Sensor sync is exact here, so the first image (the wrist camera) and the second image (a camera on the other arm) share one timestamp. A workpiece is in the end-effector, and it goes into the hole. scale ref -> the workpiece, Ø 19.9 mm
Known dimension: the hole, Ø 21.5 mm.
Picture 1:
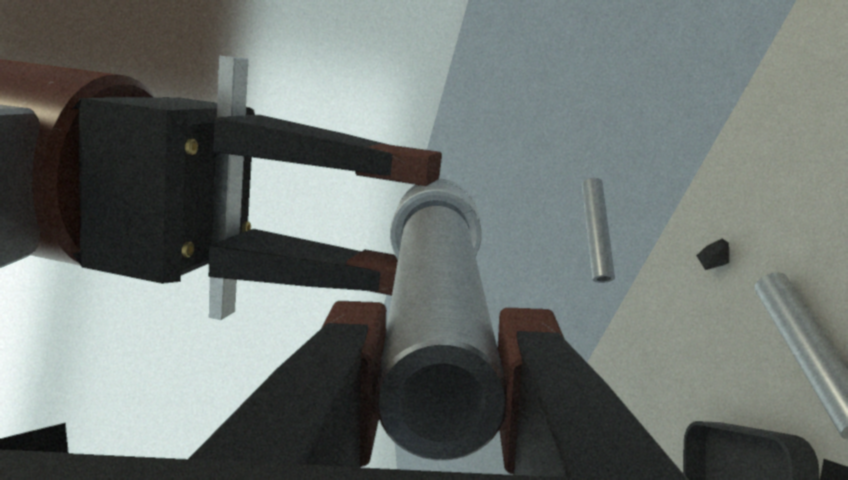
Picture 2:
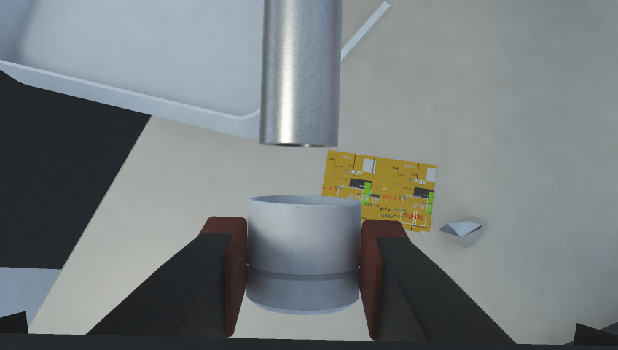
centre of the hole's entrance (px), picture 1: (435,235)
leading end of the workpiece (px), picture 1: (436,239)
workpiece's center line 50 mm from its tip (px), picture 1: (438,294)
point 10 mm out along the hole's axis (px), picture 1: (434,242)
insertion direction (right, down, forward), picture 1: [0.04, -0.23, 0.97]
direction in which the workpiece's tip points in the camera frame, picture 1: [0.01, -0.24, 0.97]
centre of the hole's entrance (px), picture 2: (305,199)
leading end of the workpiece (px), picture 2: (298,145)
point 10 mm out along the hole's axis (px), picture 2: (305,159)
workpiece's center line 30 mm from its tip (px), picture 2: (302,26)
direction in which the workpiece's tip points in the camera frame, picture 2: [-0.03, 1.00, 0.00]
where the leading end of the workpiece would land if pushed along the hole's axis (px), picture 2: (297,199)
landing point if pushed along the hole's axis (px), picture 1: (437,229)
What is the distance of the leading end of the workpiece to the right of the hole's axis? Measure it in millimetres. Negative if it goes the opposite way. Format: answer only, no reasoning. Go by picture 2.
-1.9
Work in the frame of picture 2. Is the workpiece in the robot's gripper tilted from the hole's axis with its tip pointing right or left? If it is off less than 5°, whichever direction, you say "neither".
neither
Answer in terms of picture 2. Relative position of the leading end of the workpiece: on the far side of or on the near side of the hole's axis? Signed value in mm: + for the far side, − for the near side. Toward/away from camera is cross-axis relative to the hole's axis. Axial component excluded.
0.3
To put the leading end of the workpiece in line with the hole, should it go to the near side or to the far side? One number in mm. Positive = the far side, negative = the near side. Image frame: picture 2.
-0.3
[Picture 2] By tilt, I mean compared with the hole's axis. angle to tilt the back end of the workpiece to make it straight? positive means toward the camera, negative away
+1.8°
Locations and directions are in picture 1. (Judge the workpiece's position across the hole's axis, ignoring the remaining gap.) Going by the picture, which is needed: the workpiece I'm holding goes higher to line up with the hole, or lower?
lower
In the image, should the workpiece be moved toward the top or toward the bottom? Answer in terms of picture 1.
Bottom
